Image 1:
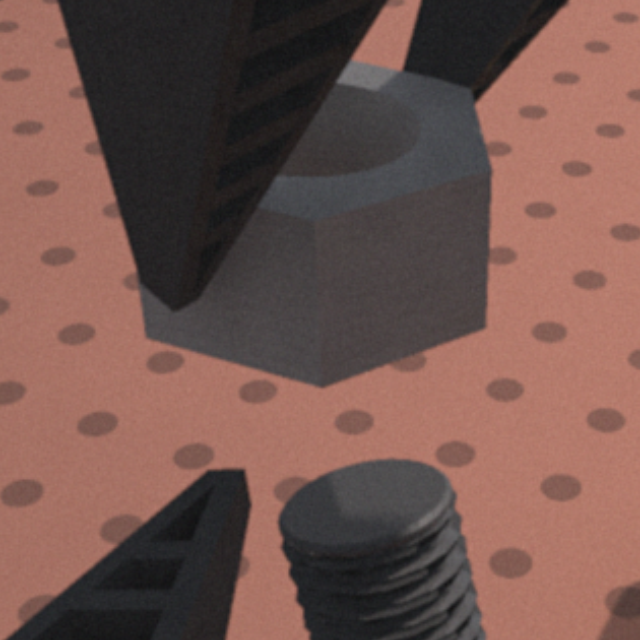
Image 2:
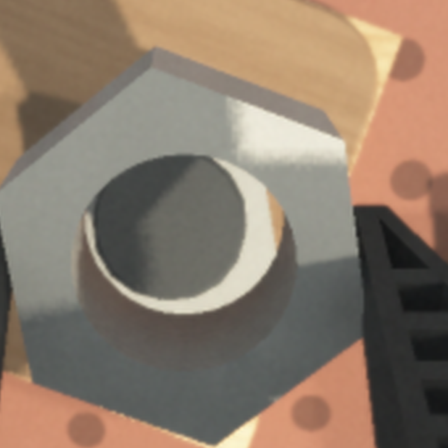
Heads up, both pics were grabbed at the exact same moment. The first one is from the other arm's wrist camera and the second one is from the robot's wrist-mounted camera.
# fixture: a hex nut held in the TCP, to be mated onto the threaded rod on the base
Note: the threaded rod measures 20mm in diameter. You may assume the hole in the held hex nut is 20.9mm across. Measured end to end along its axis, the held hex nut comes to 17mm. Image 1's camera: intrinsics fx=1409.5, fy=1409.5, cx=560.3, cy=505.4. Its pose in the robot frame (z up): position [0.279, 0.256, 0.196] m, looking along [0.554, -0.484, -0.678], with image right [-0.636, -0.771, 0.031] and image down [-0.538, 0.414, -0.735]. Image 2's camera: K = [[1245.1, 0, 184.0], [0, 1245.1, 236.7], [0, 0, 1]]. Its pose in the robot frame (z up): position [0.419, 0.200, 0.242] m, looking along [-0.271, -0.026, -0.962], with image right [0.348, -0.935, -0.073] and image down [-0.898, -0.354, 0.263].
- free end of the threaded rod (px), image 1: (363, 499)
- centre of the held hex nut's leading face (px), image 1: (316, 286)
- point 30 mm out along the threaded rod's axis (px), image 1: (297, 236)
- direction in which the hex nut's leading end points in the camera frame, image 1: [-0.07, 0.77, 0.63]
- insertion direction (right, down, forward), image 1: [0.15, 0.86, 0.50]
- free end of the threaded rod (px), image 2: (169, 223)
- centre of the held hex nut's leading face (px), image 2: (184, 219)
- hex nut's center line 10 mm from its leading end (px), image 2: (184, 245)
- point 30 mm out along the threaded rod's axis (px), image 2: (174, 220)
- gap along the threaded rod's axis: 24 mm
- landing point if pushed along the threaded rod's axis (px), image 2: (178, 222)
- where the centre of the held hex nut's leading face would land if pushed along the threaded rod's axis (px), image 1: (369, 494)

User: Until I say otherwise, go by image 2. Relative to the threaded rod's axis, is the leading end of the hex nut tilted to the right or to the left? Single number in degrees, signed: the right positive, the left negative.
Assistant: +2

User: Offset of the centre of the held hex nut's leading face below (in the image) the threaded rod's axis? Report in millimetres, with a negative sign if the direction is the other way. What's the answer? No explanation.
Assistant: 0

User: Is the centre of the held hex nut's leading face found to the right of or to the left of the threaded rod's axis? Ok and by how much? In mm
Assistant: 1 mm right

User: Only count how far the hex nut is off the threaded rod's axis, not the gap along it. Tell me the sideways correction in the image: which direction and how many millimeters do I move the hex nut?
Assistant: Left, 1 mm

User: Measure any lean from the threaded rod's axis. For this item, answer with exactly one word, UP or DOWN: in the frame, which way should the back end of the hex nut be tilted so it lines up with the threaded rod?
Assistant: UP

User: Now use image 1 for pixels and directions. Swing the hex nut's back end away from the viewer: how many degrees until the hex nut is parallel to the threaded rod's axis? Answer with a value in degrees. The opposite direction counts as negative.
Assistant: +12
